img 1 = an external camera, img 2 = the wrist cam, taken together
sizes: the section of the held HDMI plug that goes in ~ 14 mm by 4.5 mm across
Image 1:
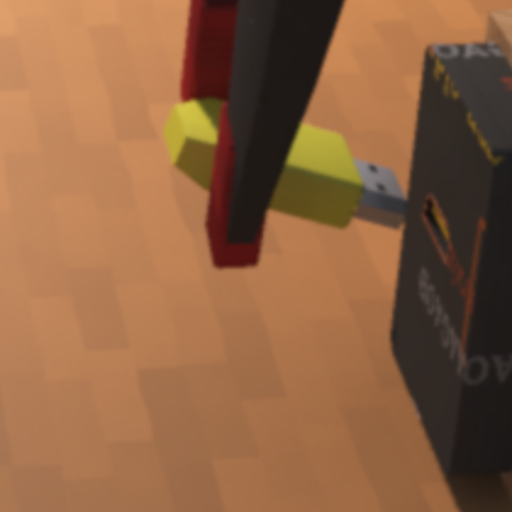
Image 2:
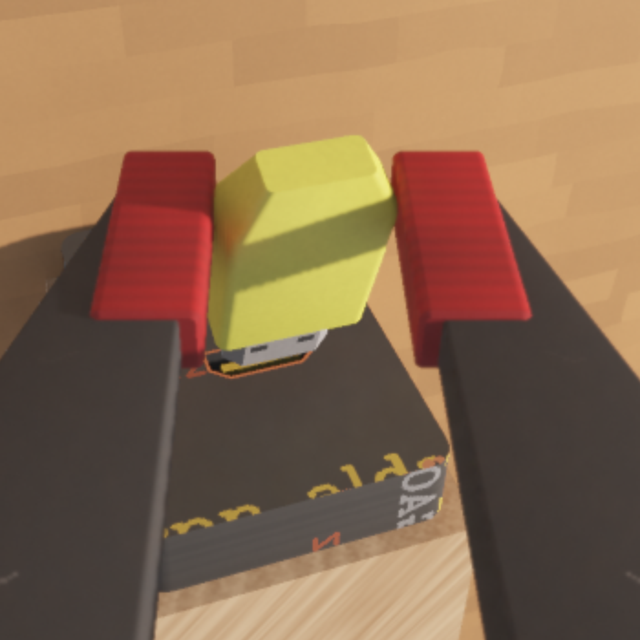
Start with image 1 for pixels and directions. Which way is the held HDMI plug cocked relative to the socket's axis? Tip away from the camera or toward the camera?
Away
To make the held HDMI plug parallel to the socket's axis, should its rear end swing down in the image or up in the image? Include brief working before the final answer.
Tip at (395, 196)
30 mm back along its center line: (223, 148)
If it were straight, that would be at (209, 203)
The difference has a component of 54.0 px up in the image
At about 6.34 px/mm, that's 54.0 / 6.34 = 8.5 mm
Its rear end leans asin(8.5 / 30) = 16° that way, so its tip points down in the image
Final answer: Down
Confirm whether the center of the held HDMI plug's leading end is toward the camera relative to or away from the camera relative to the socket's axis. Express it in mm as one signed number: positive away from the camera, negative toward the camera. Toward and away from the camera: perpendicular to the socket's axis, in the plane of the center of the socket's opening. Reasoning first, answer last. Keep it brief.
Image 1: tip at (395, 196), socket at (437, 225)
Image 2: tip at (273, 343), socket at (260, 355)
Let g be the gap along the axis, d the offset away from image 1's camera, and s the offset downward in image 1
s ≈ -4.9 mm
In image 1 it looks 6.5 mm out along the axis: 0.96 g + 0.27 d = 6.5
In image 2 it looks 1.7 mm across the axis (right is positive): 0.67 d - 0.74 s = 1.7
Solving: g = 7.6 mm, d = -2.9 mm
Final answer: -2.9
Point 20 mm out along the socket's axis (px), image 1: (315, 230)
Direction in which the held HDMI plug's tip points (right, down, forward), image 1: [0.94, 0.24, 0.25]
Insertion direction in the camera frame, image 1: [1.00, -0.04, 0.08]
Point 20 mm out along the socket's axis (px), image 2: (260, 242)
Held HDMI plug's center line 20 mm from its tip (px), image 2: (293, 261)
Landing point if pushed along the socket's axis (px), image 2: (273, 384)
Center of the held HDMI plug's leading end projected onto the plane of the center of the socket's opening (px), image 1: (441, 194)
